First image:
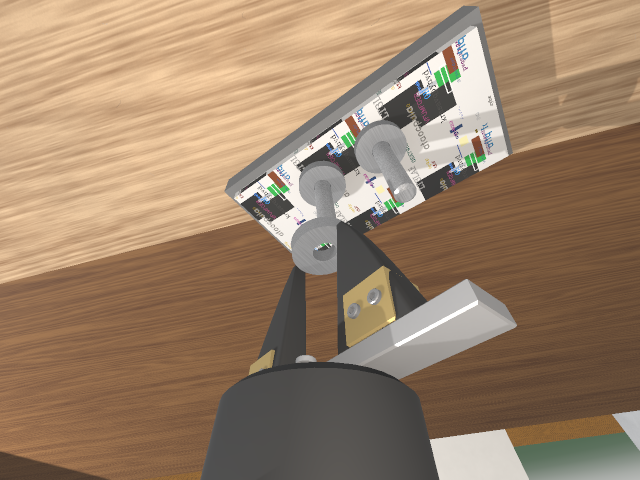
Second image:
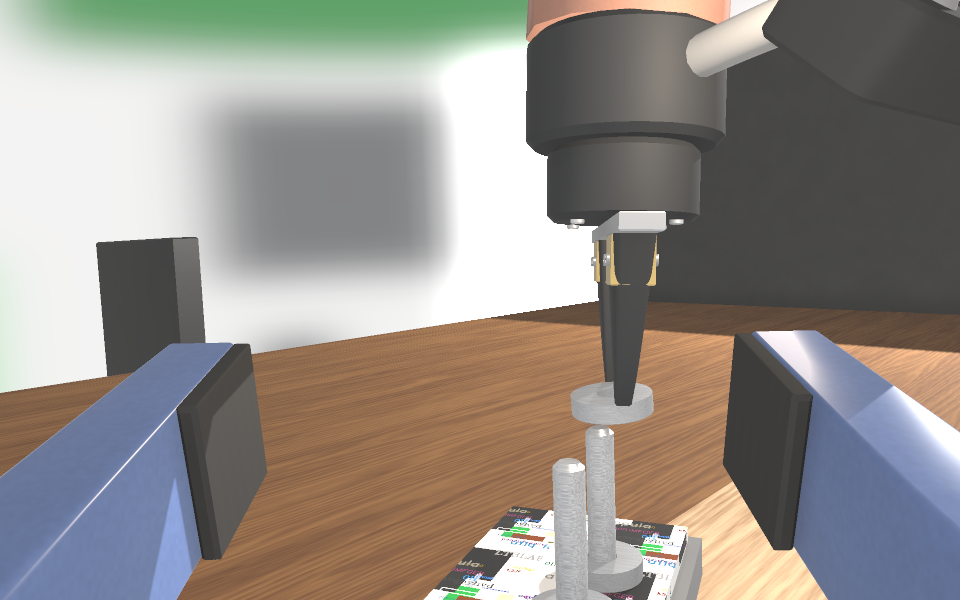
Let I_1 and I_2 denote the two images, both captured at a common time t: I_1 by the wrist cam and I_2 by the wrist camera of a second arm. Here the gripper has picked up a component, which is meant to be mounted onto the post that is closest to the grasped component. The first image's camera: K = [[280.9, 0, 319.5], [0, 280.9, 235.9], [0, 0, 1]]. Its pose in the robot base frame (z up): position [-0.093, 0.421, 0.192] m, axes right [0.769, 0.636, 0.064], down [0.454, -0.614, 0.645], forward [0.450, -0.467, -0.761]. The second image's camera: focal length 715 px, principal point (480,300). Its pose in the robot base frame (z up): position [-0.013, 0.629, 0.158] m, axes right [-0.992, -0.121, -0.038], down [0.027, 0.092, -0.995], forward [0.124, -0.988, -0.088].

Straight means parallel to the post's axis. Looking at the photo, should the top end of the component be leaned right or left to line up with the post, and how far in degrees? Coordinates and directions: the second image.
Right, 3°
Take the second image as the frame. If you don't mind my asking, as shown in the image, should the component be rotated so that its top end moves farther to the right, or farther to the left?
Its top end should move 3° farther to the right.
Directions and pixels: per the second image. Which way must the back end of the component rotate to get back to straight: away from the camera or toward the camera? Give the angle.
Away from the camera, 4°
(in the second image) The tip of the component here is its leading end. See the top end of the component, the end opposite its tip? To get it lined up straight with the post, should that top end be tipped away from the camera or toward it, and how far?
Away from the camera, 4 degrees.
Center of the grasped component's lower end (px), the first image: (322,242)
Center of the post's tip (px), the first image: (329,238)
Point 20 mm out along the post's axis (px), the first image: (333,266)
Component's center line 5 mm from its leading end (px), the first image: (323,248)
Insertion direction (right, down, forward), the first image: [-0.06, -0.65, 0.76]
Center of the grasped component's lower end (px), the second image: (612,411)
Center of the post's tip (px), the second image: (599,427)
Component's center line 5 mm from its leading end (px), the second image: (611,399)
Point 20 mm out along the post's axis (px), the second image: (598,376)
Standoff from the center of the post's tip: 6.0 mm
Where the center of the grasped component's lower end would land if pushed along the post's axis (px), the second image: (612,427)
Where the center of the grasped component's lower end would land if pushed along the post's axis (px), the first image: (321,234)
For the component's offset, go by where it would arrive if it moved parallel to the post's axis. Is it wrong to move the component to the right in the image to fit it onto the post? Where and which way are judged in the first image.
No
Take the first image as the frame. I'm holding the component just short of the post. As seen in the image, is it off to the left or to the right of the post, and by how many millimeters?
To the left, 3.9 mm
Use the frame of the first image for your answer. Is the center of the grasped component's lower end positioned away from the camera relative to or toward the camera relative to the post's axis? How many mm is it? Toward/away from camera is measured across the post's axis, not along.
3.4 mm toward
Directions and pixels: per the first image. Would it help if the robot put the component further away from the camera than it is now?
Yes
